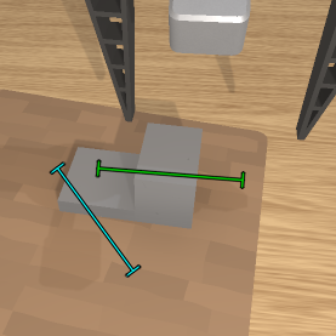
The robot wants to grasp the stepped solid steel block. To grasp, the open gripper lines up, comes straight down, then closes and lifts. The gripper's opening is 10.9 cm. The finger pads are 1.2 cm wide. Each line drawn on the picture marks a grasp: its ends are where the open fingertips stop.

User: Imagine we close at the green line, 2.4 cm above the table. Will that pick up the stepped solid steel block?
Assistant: Yes.
